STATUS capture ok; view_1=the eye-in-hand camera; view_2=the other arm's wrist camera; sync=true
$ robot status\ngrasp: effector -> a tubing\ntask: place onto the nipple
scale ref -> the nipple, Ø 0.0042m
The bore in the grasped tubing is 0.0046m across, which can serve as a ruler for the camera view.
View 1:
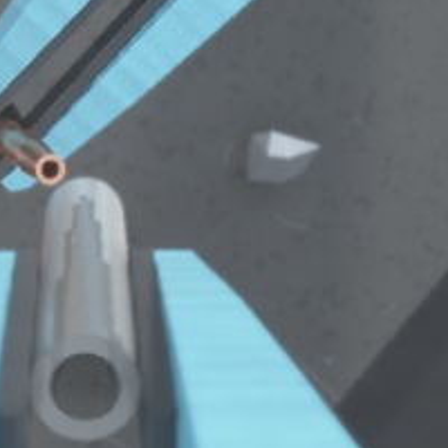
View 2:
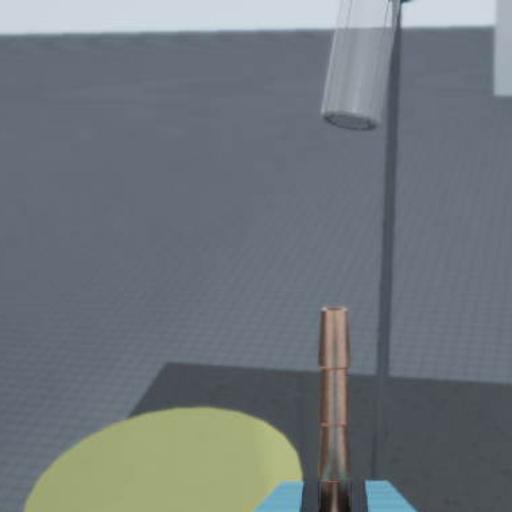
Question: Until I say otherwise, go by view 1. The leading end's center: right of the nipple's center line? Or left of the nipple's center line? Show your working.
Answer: Leading end at (84, 214), nipple at (50, 169)
Gap along the axis ≈ 22.8 mm
Pushed straight on, it lands at (27, 169)
Its miss has a component of 22.5 px left
Scale that way ≈ 8.98 px/mm
Offset = 22.5 / 8.98 = 2.5 mm
So: Left
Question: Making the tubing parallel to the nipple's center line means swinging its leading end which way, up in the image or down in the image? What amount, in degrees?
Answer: 3 degrees down
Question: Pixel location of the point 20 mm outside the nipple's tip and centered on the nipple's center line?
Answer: (101, 207)
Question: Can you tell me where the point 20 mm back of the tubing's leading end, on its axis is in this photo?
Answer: (84, 281)
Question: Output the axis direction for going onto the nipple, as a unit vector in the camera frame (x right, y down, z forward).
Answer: [-0.28, -0.06, 0.96]
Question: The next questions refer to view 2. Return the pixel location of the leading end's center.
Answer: (349, 122)
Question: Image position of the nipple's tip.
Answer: (334, 309)
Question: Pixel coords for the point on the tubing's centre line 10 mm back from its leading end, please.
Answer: (363, 42)
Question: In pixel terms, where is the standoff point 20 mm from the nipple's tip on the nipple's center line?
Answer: (334, 145)
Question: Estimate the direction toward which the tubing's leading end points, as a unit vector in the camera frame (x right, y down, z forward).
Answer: [-0.16, 0.99, -0.04]
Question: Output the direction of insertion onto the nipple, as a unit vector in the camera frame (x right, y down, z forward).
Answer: [0.00, 0.98, 0.18]
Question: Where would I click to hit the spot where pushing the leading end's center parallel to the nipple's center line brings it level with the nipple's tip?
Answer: (349, 306)
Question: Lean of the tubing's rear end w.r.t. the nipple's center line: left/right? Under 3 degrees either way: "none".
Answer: Right
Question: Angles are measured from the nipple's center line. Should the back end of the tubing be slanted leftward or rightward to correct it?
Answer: It should be slanted leftward.
